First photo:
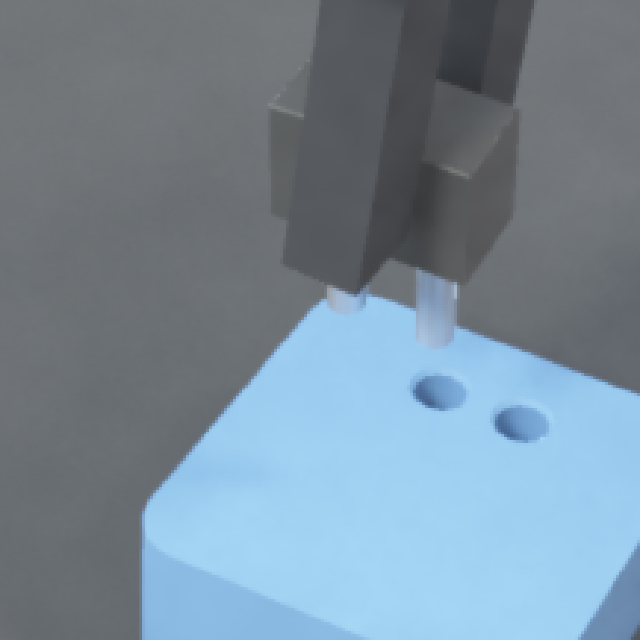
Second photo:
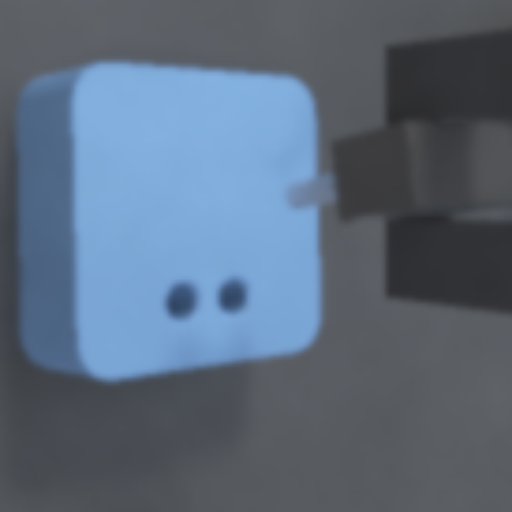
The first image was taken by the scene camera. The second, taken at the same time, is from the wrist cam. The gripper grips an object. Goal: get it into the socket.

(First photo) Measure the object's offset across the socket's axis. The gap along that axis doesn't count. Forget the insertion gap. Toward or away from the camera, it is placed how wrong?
Too much toward the camera
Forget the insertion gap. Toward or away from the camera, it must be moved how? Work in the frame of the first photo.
Away from the camera
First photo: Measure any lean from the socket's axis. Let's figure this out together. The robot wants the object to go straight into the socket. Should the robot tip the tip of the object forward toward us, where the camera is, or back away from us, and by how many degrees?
Forward toward us, 6 degrees.
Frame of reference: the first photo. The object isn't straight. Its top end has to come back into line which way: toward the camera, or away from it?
away
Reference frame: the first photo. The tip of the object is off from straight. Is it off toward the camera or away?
away
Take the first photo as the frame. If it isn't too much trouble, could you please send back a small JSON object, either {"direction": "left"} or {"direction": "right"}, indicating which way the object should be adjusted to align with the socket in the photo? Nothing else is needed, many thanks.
{"direction": "right"}
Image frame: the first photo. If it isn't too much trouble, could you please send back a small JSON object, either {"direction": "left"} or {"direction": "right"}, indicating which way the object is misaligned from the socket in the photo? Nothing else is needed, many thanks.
{"direction": "left"}
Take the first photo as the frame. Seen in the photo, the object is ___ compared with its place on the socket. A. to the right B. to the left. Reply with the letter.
B
